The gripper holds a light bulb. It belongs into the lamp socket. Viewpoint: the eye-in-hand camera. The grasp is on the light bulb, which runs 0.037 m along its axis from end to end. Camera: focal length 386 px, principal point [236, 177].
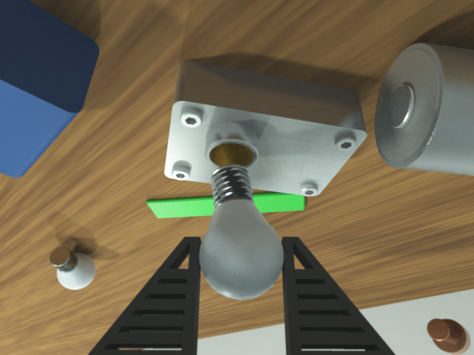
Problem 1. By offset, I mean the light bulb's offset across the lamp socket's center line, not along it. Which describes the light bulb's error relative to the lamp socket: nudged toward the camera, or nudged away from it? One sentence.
It's nudged away from the camera.
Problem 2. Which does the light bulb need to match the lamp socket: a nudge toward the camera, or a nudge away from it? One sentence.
It needs a nudge toward the camera.
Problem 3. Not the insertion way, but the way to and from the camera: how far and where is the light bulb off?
4.9 mm too far from the camera
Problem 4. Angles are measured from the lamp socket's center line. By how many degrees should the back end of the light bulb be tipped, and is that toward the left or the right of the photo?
8°, toward the left.
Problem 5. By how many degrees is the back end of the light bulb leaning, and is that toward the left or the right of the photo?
8°, toward the right.
